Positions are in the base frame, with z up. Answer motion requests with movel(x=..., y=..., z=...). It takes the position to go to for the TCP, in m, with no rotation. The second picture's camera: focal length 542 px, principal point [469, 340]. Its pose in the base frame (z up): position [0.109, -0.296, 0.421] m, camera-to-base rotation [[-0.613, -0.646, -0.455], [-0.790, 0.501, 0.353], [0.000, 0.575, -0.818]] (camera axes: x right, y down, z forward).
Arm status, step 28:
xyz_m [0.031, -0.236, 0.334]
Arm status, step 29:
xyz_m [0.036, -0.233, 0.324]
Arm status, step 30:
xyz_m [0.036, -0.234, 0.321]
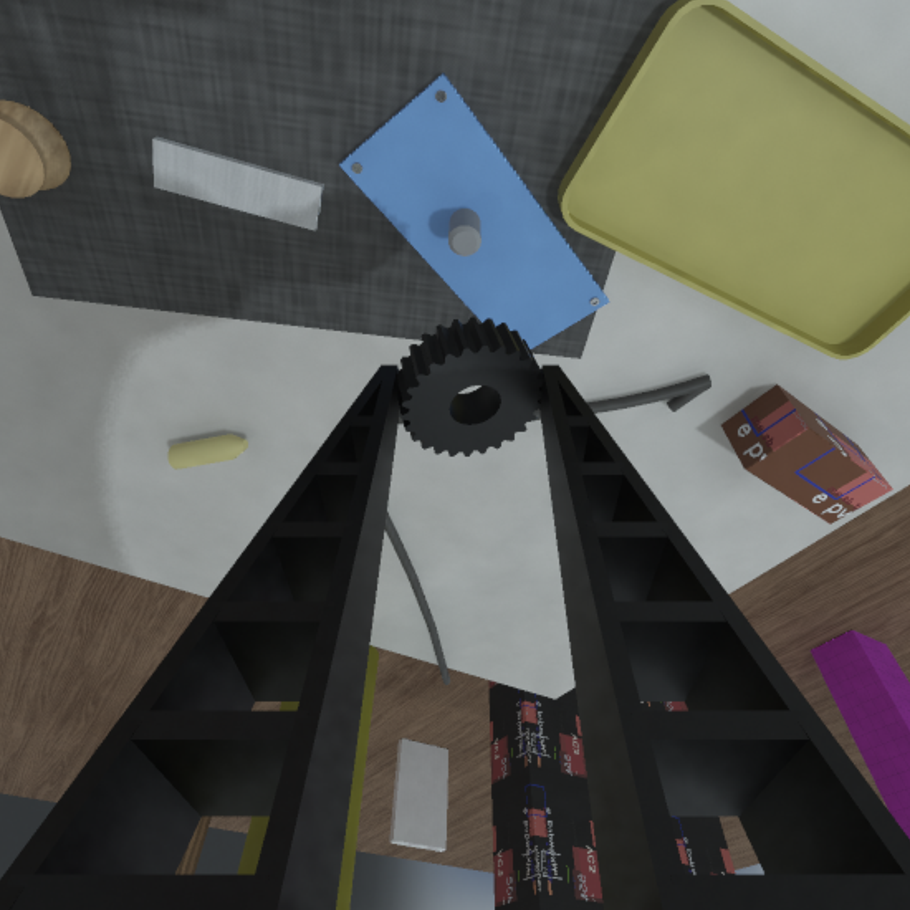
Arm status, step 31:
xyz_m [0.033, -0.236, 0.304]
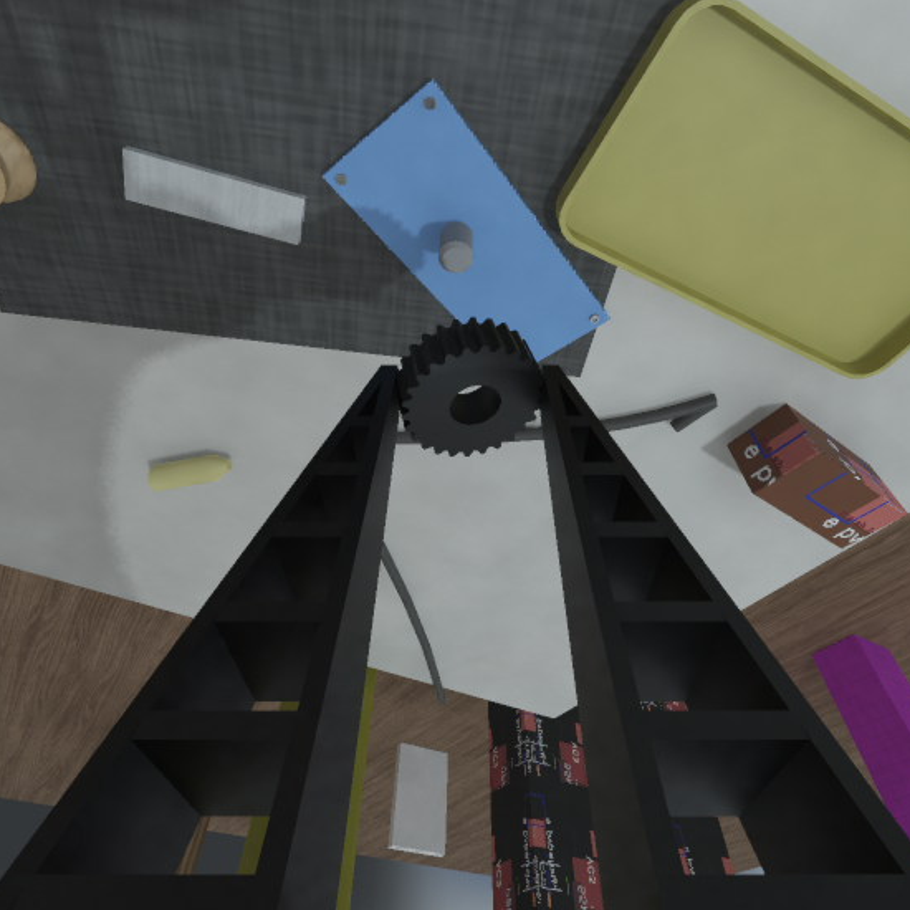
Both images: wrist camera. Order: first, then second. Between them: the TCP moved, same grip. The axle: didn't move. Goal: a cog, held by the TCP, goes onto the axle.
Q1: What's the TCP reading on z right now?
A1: 0.304
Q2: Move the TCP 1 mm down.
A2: movel(x=0.033, y=-0.236, z=0.303)
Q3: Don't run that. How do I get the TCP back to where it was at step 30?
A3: movel(x=0.036, y=-0.234, z=0.321)
